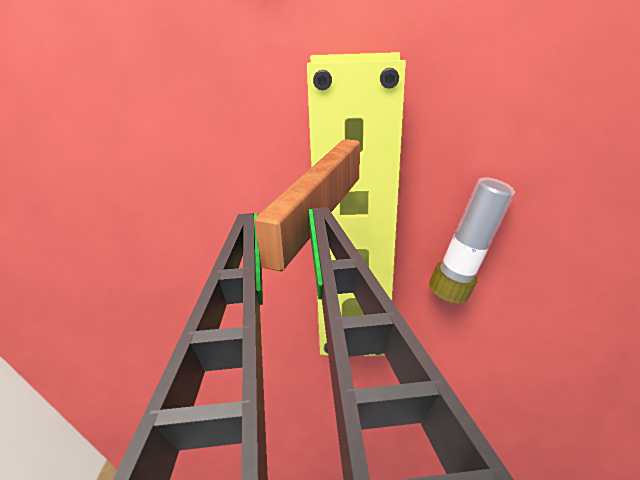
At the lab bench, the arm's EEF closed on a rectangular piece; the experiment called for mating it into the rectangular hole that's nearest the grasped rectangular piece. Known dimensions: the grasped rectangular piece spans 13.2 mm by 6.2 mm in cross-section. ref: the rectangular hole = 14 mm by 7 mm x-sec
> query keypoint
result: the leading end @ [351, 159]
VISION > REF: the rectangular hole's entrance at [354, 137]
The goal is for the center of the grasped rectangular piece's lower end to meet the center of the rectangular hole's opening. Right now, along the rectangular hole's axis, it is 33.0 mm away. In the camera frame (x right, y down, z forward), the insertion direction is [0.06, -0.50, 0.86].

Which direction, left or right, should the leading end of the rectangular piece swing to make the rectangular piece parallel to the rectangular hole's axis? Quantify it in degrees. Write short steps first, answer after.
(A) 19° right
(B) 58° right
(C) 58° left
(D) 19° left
Leading end at [351, 159]
50 mm back along its center line: [281, 232]
If it were straight, that would be at [352, 237]
The difference has a component of 72.0 px left
At about 4.41 px/mm, that's 72.0 / 4.41 = 16.3 mm
Its rear end leans asin(16.3 / 50) = 19° that way, so its leading end points right
So: D
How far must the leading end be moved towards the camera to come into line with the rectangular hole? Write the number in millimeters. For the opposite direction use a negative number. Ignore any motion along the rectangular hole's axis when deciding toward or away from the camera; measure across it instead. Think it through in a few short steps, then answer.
Leading end at [351, 159], rectangular hole at [354, 137]
Gap along the axis ≈ 33.0 mm
Pushed straight in, it lands at [350, 129]
Its miss has a component of 7.7 px towards the camera
Scale that way ≈ 2.57 px/mm
Offset = 7.7 / 2.57 = 3.0 mm
So: -3.0
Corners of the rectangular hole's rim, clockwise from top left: [345, 119], [363, 118], [363, 154], [345, 154]
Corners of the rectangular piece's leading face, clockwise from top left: [343, 140], [358, 142], [358, 177], [344, 175]
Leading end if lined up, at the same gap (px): [355, 168]
